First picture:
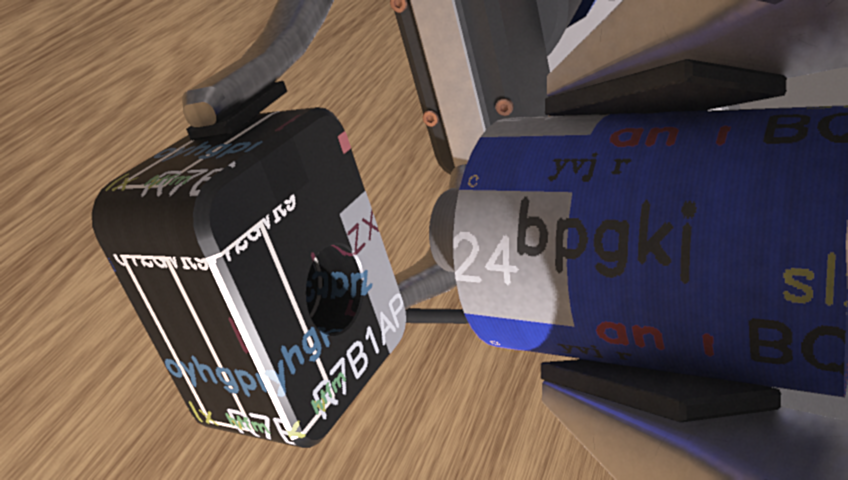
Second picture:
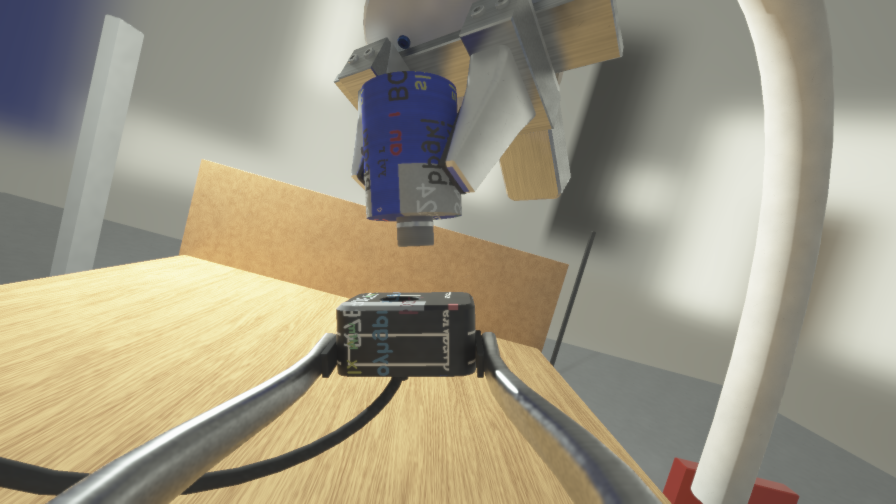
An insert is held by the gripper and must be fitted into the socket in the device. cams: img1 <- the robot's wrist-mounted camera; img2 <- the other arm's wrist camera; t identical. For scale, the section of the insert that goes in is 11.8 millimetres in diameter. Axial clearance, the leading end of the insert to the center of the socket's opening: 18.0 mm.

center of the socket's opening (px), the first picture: x=336, y=289
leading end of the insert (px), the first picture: x=449, y=229
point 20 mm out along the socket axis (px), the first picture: x=451, y=296
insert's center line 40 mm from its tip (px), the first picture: x=758, y=246
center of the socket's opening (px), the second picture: x=400, y=298
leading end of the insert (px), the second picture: x=416, y=246
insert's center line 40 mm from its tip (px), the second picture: x=410, y=121
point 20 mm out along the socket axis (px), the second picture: x=399, y=240
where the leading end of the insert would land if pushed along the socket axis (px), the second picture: x=416, y=301
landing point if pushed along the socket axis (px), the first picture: x=348, y=228
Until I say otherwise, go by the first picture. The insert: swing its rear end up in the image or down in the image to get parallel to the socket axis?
up
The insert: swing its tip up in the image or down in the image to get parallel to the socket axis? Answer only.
down
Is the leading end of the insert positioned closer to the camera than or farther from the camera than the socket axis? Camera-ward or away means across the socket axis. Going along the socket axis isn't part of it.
farther
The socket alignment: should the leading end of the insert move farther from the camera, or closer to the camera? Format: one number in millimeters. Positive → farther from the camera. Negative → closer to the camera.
-2.3
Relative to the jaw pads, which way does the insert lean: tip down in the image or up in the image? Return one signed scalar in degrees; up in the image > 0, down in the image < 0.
2.2
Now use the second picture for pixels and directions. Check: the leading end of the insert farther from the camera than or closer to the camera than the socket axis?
closer
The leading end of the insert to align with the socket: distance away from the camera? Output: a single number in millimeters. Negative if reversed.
7.8
